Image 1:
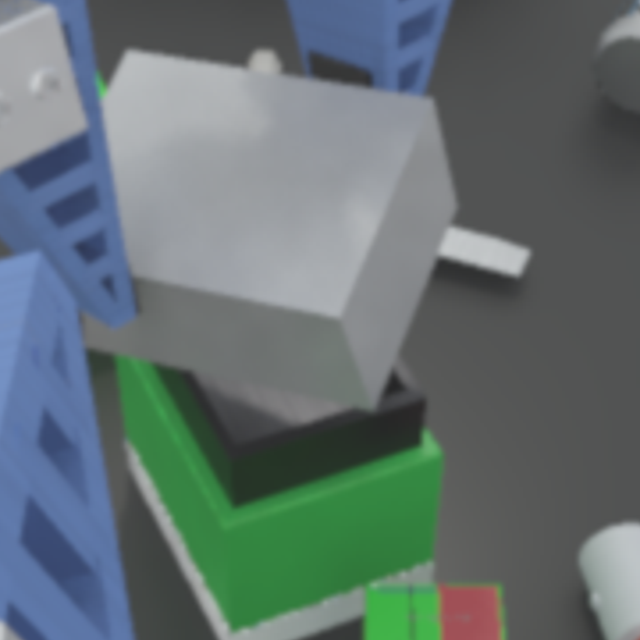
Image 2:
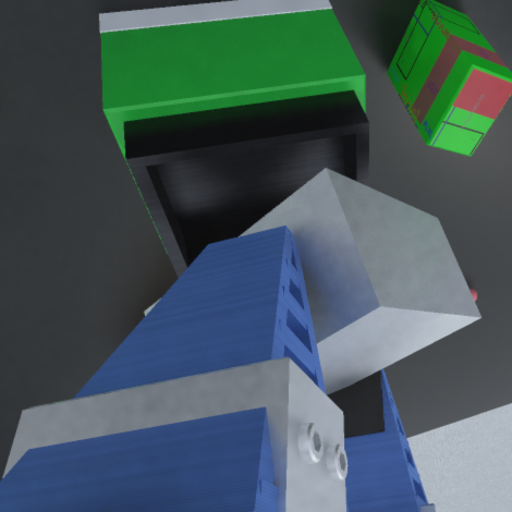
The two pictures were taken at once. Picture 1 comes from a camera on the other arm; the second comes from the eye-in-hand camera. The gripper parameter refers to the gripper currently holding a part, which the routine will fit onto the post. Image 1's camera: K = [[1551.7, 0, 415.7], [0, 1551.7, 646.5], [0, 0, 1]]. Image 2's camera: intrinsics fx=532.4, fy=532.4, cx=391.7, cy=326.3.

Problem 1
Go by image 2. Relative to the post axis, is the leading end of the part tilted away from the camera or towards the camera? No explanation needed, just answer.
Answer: Towards

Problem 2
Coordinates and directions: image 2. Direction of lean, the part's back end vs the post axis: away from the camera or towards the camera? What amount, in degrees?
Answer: Away, 17 deg

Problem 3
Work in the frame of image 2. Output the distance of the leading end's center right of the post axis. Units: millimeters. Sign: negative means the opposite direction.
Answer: 3.4

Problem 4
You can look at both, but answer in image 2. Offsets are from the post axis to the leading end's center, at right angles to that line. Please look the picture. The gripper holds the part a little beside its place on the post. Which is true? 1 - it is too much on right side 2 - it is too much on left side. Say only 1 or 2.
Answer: 1
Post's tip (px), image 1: (272, 335)

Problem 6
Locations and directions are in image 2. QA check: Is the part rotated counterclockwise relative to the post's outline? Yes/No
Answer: Yes

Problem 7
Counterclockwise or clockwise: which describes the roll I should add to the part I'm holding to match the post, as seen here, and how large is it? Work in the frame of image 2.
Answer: Clockwise, 43°.

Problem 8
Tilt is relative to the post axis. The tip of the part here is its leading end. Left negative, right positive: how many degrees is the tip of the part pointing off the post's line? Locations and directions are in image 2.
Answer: -4°

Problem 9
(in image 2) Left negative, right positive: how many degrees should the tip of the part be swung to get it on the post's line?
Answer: 4°

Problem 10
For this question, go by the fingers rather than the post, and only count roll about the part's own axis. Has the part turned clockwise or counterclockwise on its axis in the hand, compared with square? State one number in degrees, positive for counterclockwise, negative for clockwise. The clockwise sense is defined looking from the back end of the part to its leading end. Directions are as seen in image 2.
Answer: 24
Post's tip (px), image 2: (266, 208)
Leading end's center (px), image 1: (270, 278)
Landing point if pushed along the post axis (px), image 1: (271, 350)

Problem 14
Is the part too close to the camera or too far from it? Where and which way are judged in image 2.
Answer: Too far
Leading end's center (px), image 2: (297, 261)
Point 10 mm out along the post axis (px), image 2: (274, 237)
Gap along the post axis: 17.2 mm
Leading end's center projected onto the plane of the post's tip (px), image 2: (282, 210)
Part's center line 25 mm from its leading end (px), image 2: (333, 362)
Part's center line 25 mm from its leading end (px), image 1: (230, 183)
